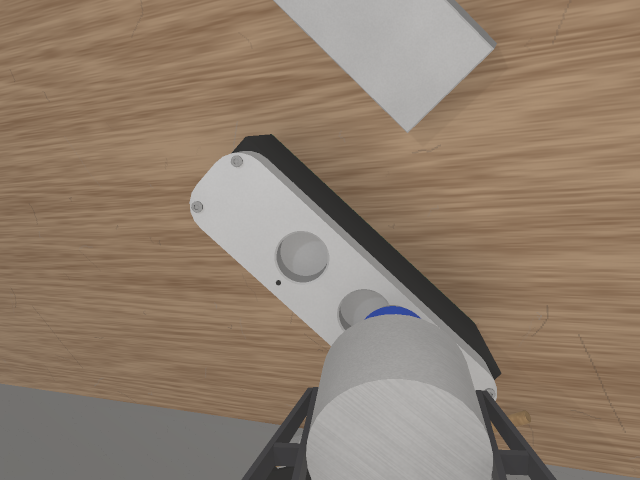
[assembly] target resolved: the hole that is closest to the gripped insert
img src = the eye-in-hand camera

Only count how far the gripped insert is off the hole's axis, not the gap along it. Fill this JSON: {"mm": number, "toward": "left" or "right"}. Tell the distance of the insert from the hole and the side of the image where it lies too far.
{"mm": 10.3, "toward": "right"}

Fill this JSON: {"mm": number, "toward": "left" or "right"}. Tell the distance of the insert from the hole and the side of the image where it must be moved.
{"mm": 10.3, "toward": "left"}

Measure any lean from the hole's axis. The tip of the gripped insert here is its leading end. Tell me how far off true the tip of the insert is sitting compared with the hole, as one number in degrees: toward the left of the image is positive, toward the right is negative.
-2°

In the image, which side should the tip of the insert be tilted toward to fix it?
Left

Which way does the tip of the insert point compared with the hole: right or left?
Right

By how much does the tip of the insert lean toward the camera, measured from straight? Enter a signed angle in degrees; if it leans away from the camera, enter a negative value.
4°

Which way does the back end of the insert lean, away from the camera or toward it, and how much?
Away from the camera, 4 degrees.

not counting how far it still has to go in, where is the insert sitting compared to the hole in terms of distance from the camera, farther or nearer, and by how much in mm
farther, 3.1 mm

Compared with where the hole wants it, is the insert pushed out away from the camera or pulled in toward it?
Pushed out
